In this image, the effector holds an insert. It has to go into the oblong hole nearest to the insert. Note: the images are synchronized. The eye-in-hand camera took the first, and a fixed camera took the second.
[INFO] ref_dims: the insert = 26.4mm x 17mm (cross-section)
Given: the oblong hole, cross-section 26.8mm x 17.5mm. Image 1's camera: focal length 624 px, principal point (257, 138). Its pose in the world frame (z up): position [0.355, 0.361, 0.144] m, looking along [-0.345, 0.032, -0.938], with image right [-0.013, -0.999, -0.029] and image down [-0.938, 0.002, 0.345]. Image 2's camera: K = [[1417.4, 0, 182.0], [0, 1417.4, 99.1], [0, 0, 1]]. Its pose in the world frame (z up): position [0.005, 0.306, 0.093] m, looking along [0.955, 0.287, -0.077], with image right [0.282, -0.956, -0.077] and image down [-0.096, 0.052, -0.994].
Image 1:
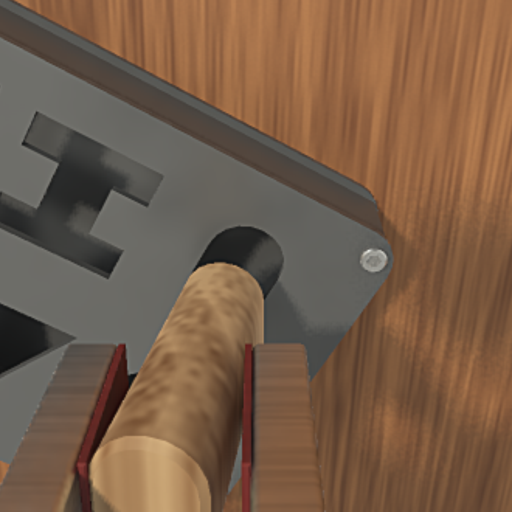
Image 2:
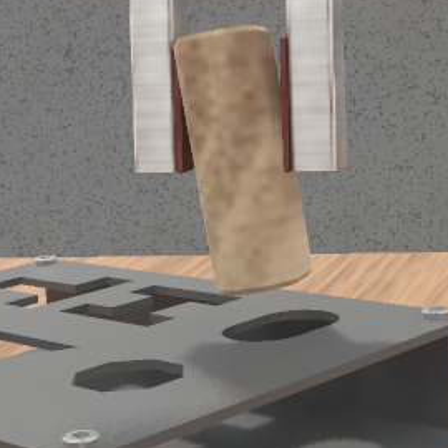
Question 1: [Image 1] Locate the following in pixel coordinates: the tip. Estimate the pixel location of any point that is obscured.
(224, 316)
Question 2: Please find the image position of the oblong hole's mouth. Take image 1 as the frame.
(234, 277)
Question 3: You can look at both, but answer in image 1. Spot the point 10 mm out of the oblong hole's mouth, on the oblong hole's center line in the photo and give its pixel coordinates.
(230, 304)
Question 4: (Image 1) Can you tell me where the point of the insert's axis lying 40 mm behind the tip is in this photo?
(170, 462)
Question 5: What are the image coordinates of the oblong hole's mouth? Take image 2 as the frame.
(281, 325)
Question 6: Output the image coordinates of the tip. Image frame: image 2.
(266, 284)
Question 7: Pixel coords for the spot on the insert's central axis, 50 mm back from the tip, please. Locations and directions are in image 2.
(222, 36)
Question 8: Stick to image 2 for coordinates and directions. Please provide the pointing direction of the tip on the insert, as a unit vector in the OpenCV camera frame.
[0.18, 0.98, -0.03]
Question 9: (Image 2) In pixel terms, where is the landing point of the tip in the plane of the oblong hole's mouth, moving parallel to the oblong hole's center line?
(269, 329)
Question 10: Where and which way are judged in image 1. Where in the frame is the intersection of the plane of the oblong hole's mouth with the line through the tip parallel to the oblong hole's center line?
(227, 291)
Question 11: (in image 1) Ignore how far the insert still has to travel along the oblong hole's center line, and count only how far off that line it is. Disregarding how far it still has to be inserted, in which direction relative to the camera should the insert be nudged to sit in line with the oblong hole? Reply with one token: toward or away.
toward
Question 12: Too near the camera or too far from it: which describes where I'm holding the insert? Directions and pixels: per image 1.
Too far from it.
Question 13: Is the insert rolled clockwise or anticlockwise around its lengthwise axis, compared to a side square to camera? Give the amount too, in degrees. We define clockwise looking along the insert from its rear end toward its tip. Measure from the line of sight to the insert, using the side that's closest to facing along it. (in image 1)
anticlockwise, 18.5°
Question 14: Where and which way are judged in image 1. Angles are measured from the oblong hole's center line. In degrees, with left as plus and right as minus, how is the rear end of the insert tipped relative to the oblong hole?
+7.7°
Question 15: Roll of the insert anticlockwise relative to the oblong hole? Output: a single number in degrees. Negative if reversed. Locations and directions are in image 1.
+28.9
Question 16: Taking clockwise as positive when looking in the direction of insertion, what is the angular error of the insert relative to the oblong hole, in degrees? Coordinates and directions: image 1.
-28.9°
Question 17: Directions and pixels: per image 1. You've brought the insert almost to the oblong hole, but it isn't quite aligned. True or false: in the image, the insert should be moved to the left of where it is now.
False
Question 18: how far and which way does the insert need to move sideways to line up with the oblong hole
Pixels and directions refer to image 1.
1.0 mm right
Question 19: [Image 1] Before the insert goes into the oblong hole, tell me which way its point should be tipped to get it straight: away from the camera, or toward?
Toward
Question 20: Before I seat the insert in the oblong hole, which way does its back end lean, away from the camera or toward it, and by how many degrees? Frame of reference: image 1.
Toward the camera, by 3.2 degrees.
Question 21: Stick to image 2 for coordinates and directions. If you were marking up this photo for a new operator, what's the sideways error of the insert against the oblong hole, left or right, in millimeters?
Left, 2.3 mm
